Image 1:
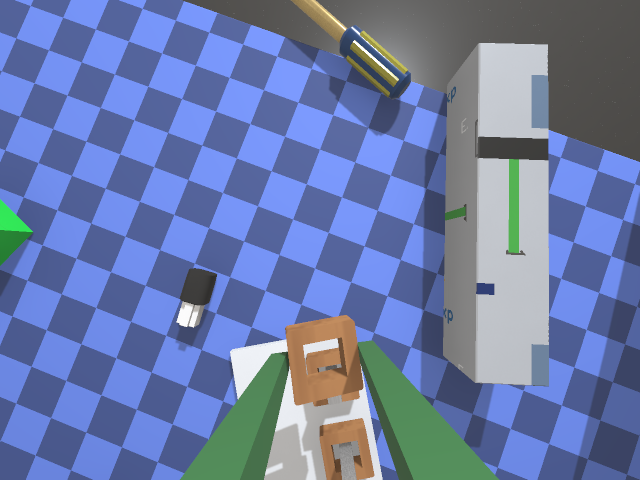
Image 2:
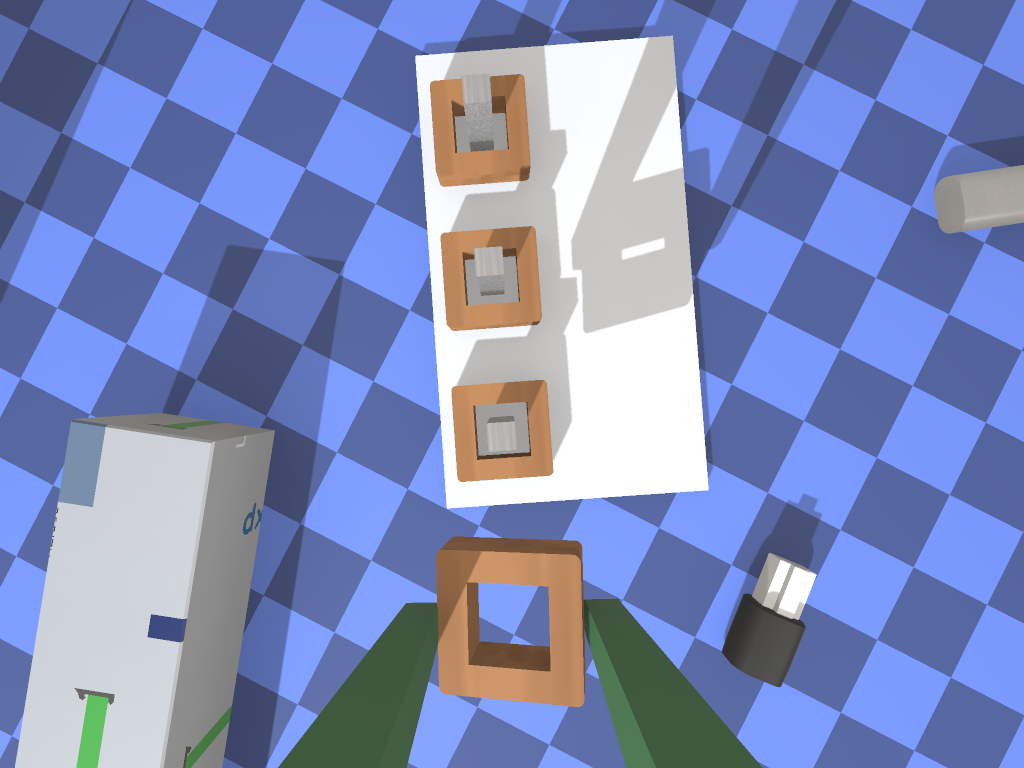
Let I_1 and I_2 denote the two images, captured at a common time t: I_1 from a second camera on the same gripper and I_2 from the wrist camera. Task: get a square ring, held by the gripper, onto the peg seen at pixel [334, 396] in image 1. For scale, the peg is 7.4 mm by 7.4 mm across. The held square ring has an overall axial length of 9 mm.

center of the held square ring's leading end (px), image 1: x=321, y=352
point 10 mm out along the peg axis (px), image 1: x=335, y=409
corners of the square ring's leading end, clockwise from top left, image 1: x=284, y=325, x=347, y=314, x=356, y=378, x=293, y=393
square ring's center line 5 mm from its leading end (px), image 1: x=323, y=357
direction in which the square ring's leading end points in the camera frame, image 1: [-0.17, 0.07, 0.98]
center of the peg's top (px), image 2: x=501, y=436
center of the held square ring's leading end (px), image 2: x=515, y=605
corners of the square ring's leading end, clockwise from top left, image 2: x=449, y=535, x=582, y=540, x=585, y=679, x=452, y=668
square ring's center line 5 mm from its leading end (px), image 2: x=511, y=616
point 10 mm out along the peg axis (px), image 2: x=501, y=440
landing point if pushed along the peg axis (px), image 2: x=514, y=565
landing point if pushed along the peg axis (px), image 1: x=321, y=333
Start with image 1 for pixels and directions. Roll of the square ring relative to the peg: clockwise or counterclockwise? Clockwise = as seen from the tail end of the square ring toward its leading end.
clockwise
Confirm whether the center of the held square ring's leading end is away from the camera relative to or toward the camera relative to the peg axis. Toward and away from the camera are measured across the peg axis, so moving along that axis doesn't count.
toward
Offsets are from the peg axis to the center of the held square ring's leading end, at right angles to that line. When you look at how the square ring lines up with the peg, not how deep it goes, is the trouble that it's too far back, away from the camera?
No
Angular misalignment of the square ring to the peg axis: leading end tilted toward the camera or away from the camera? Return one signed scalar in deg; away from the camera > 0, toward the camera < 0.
+0.9
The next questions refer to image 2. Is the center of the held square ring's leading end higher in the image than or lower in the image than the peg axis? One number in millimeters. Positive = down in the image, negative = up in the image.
+33.5
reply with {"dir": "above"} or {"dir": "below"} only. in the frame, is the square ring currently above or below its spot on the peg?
{"dir": "below"}
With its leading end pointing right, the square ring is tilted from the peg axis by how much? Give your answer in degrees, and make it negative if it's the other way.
+10.5
